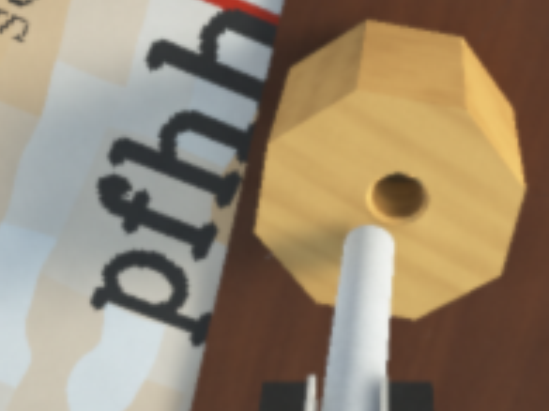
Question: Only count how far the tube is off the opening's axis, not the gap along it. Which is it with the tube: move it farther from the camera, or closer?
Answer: Move it closer to the camera, 8.4 mm.
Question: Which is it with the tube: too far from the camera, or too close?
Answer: Too far from the camera, 8.4 mm.
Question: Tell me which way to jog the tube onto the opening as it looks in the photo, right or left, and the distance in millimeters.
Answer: Right, 4.1 millimeters
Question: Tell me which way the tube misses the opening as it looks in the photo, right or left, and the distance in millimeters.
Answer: Left, 4.1 millimeters
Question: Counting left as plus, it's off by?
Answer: 4.1 mm
